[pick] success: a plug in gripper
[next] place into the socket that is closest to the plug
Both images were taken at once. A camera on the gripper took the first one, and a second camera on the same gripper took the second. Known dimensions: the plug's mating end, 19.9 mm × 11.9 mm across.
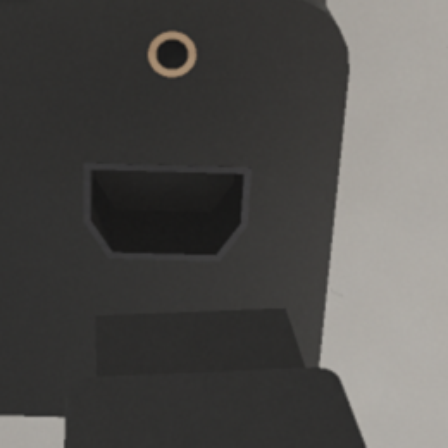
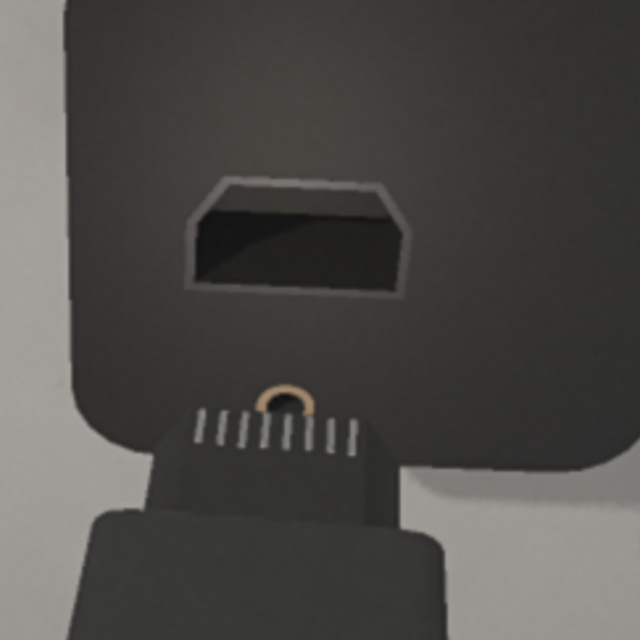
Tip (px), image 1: [190, 358]
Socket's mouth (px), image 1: [165, 213]
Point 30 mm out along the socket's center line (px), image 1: [168, 352]
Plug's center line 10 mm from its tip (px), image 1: [200, 424]
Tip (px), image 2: [276, 463]
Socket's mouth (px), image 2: [298, 238]
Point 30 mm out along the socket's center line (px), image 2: [304, 470]
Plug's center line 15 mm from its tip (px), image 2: [262, 621]
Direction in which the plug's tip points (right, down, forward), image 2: [0.08, -0.50, 0.86]
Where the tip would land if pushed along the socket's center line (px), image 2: [276, 232]
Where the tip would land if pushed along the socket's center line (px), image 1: [182, 218]
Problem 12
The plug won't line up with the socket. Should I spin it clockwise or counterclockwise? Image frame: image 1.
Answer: Spin it 2° clockwise.
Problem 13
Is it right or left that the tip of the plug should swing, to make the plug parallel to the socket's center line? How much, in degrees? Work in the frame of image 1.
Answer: Right, 4°
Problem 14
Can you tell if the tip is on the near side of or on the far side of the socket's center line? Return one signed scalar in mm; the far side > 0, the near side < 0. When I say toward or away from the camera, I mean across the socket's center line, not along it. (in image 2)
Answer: -1
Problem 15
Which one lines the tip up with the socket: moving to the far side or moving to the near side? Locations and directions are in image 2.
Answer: Far side
